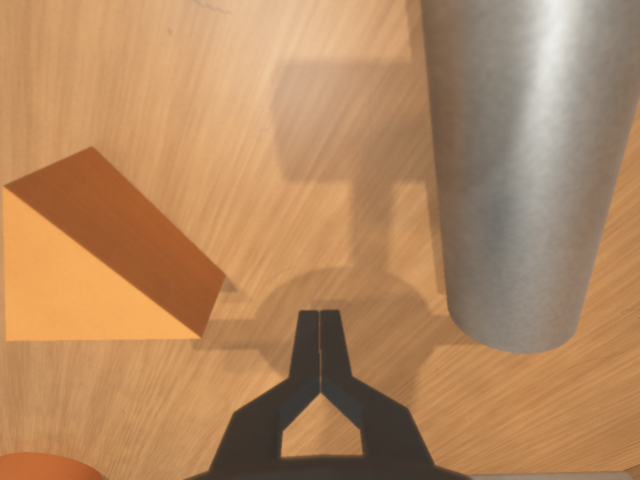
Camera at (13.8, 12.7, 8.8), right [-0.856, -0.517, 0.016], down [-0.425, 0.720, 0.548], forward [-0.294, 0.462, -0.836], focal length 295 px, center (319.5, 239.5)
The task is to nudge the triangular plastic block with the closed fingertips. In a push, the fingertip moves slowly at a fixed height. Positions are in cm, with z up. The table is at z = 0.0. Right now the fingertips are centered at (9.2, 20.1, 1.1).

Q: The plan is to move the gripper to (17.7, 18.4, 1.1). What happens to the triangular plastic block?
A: It slides, and turns counterclockwise by about 10° (seen from above).
